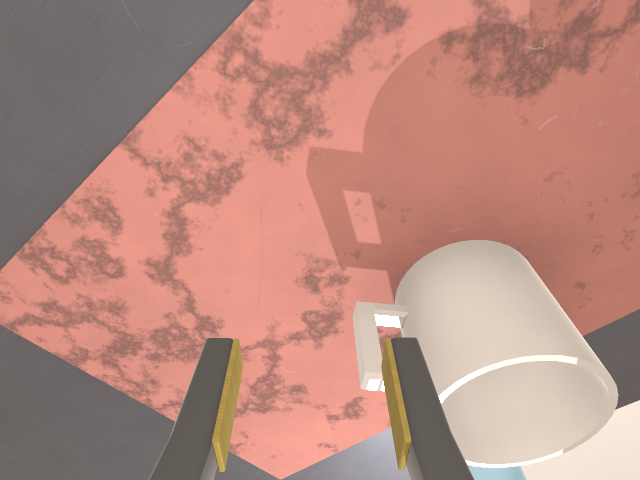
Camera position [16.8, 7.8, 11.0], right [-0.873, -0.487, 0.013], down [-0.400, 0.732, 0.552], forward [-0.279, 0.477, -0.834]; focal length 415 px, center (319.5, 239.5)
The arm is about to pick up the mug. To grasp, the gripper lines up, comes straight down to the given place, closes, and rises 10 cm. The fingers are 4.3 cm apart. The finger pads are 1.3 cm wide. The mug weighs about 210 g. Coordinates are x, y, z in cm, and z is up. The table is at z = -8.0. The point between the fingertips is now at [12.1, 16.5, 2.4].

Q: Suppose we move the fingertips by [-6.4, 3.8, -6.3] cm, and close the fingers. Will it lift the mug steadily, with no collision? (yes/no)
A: yes

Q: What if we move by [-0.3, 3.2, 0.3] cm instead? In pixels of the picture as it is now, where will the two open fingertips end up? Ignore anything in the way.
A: [209, 421] and [337, 420]

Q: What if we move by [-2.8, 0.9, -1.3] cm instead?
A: [309, 366] and [428, 365]
